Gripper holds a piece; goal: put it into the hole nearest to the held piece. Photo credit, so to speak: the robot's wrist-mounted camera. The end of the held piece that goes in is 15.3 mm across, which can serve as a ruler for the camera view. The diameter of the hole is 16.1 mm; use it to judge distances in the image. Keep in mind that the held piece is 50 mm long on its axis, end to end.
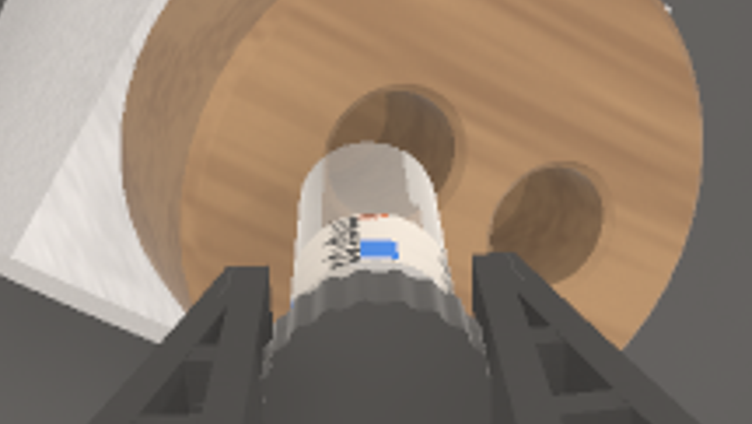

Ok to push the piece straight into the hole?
Not yet. Swing the piece's tail end 21.1 degrees to the right, pivoting on its tip. Shift the piece 5 mm to the right and 4 mm toward the top of the picture. Then guide it straight in.

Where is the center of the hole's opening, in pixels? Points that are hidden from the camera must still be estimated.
(396, 159)

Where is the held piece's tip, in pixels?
(367, 202)

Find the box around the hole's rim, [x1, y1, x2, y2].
[332, 93, 458, 224]

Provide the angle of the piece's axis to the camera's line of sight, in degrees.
20.0 degrees

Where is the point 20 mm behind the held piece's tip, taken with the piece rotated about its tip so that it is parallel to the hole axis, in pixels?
(441, 258)

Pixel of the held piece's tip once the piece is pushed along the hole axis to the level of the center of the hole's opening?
(357, 194)

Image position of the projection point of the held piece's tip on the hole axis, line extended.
(406, 166)
